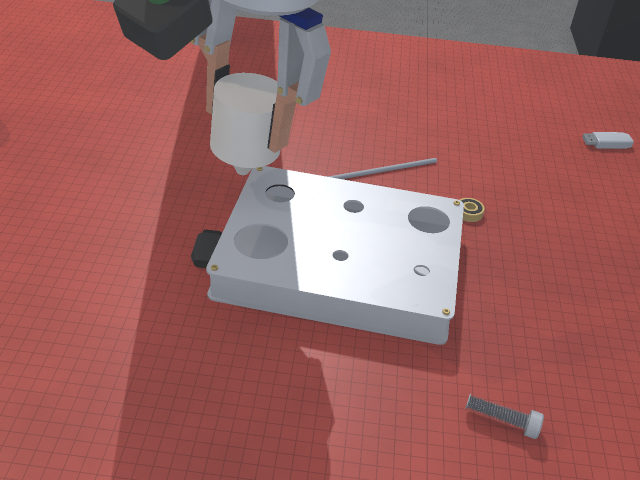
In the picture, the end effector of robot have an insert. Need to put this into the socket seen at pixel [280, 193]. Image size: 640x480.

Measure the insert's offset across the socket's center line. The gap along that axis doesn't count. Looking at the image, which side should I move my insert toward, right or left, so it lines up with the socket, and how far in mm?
Right, 28 mm

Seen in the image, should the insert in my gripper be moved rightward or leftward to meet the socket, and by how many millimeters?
Rightward, 28 mm

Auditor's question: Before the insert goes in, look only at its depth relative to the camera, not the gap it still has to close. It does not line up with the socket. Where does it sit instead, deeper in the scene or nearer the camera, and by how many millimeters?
Deeper in the scene, 11 mm

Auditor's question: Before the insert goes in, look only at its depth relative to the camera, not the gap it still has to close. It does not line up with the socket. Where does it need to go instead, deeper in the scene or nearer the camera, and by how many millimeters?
Nearer the camera, 11 mm

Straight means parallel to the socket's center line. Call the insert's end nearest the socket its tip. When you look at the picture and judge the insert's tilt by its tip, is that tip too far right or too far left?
The tip is too far left.

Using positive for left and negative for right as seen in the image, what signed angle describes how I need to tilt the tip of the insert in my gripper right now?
-5°

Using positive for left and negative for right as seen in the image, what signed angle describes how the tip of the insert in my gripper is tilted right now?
5°

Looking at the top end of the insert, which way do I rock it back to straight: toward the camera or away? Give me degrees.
Away from the camera, 2°

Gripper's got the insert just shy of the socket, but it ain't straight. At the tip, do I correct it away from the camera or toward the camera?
Toward

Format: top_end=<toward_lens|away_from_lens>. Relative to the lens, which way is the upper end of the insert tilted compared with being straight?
top_end=toward_lens
